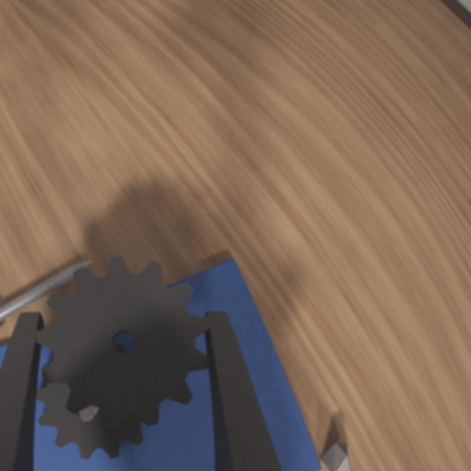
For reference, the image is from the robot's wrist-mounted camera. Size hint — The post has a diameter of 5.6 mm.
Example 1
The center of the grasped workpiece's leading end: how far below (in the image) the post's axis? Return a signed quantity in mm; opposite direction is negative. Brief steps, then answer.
Leading end at [124, 343], post at [85, 412]
Gap along the axis ≈ 0.5 mm
Pushed straight on, it lands at [124, 343]
Its miss has a component of 70.0 px up in the image
Scale that way ≈ 3.17 px/mm
Offset = 70.0 / 3.17 = 22.1 mm
Answer: -22.1

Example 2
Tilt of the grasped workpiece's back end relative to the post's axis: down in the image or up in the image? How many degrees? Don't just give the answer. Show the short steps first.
Leading end at [124, 343]
10 mm back along its center line: [123, 341]
If it were straight, that would be at [124, 341]
The difference has a component of 0.0 px up in the image
At about 3.5 px/mm, that's 0.0 / 3.5 = 0.0 mm
Its back end leans asin(0.0 / 10) = 0° that way
Answer: 0°

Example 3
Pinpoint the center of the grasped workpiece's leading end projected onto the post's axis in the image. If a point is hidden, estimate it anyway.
[85, 412]
